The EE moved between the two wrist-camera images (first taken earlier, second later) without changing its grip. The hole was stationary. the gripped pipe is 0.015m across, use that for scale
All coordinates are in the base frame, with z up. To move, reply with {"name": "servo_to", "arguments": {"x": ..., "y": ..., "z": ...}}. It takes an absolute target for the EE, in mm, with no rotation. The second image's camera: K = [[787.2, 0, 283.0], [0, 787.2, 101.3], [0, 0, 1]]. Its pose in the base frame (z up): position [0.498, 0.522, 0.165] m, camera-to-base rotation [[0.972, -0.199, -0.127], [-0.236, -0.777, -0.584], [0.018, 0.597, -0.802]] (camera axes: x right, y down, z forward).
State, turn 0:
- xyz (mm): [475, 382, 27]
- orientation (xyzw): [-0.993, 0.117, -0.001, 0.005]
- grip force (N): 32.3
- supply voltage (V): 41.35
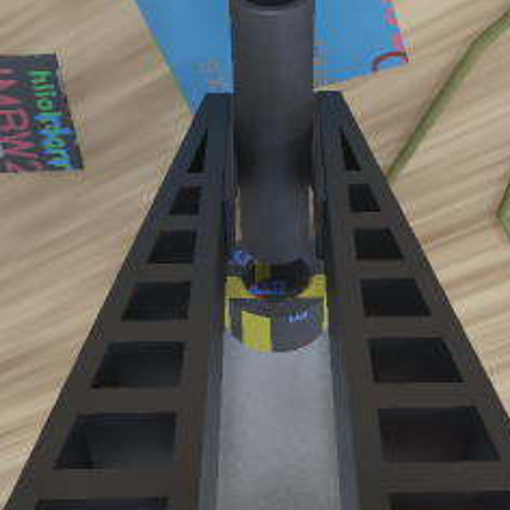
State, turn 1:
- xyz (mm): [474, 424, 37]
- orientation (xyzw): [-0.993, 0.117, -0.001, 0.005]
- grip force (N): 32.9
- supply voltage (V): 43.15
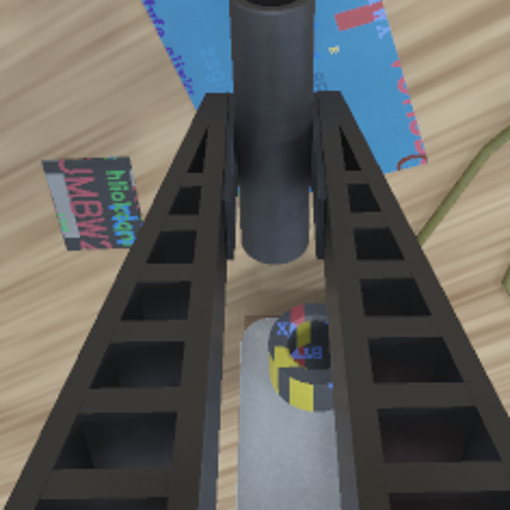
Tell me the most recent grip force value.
32.9 N

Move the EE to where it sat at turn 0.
{"name": "servo_to", "arguments": {"x": 475, "y": 382, "z": 27}}

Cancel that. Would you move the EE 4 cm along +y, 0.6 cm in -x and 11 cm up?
{"name": "servo_to", "arguments": {"x": 468, "y": 464, "z": 147}}
